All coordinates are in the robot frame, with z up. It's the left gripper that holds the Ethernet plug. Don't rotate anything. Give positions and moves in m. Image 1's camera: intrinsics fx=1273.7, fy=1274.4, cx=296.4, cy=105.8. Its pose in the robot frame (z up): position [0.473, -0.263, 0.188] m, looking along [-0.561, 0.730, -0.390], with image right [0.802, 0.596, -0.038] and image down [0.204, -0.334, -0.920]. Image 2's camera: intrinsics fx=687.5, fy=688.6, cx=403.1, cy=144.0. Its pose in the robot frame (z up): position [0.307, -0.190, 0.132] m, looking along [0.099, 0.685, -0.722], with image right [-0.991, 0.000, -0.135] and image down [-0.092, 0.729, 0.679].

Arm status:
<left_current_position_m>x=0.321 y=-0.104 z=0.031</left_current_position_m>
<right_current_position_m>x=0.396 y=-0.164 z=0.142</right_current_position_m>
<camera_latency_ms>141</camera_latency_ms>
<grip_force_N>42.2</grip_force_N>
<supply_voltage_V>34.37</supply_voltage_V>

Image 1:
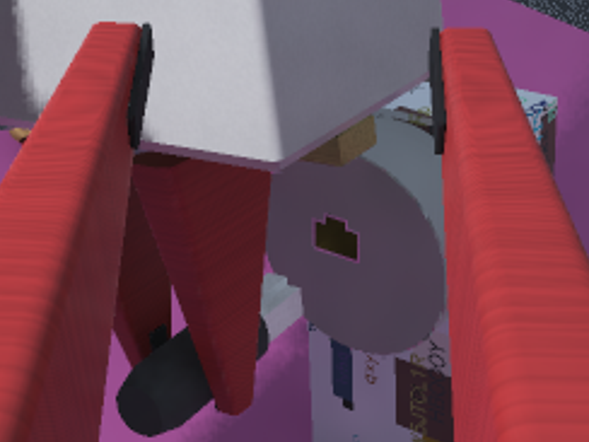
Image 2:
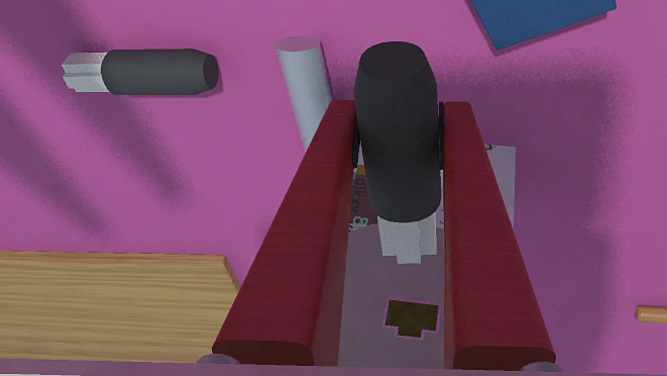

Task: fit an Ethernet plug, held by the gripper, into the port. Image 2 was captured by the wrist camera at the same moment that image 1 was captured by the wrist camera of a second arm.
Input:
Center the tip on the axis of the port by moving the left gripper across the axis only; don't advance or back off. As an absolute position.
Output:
x=0.320 y=-0.104 z=0.034
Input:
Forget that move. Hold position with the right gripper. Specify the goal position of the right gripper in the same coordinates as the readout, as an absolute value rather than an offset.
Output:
x=0.396 y=-0.164 z=0.142
